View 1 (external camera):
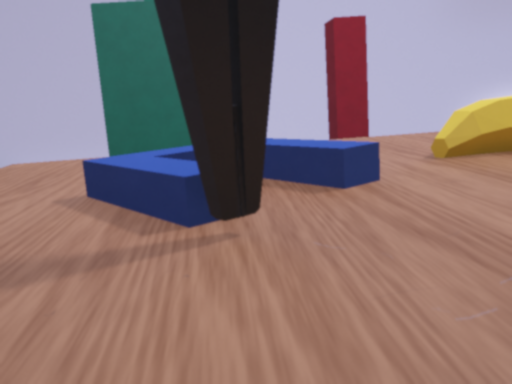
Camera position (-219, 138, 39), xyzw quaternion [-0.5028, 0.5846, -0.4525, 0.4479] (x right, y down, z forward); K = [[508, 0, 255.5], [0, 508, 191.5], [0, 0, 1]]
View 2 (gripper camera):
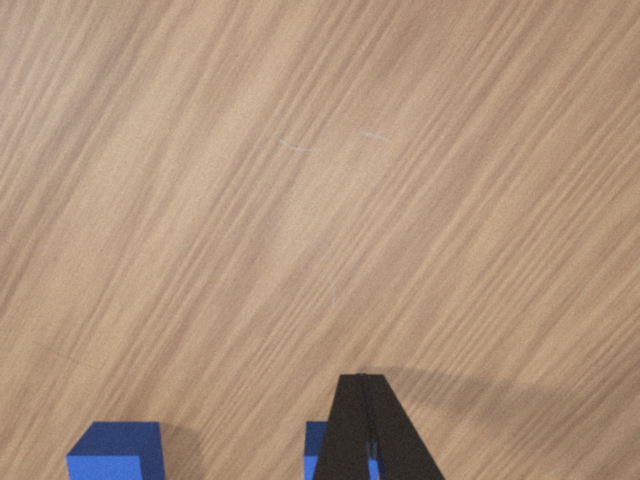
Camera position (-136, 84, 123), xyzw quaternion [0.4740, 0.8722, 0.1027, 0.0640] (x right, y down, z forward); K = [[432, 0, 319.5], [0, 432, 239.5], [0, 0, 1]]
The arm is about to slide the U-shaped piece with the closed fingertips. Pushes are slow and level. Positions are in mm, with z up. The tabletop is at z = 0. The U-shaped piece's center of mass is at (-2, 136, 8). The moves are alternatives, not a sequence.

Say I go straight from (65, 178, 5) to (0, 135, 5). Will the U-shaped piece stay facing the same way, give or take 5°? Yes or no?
Yes

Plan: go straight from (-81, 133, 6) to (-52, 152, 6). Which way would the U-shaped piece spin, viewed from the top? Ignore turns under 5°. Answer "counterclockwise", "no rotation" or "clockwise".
clockwise

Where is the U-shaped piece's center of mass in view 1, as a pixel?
(219, 169)

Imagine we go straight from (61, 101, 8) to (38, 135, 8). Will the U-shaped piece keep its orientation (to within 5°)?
No.

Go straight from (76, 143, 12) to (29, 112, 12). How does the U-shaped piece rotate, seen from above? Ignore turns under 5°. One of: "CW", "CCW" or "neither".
CW
